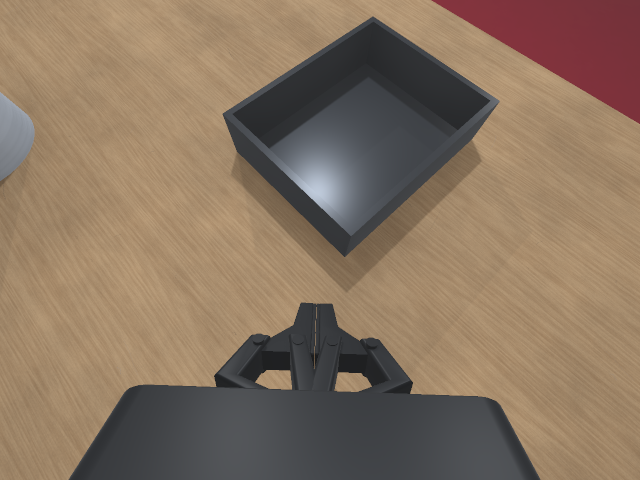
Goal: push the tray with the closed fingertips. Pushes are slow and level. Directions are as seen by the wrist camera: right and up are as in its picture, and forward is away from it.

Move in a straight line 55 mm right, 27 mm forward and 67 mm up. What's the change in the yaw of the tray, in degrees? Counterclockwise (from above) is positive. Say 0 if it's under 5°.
0
